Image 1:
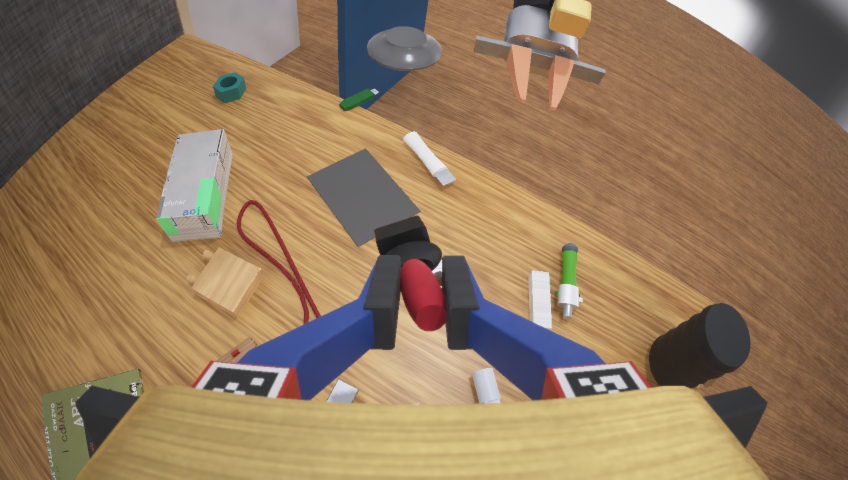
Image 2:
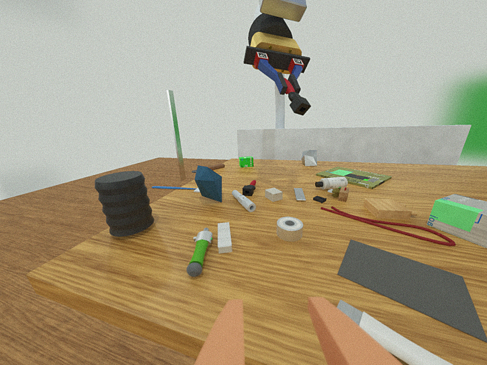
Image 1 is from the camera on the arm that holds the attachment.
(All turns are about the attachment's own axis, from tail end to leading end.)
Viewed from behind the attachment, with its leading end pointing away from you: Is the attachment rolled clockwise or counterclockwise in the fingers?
counterclockwise
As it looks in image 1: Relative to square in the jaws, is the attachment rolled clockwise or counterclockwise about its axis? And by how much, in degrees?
16° counterclockwise
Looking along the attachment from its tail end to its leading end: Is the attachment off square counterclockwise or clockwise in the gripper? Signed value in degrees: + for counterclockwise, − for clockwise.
16
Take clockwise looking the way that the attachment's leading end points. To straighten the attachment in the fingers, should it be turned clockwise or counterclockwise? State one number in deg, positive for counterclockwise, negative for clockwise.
-16
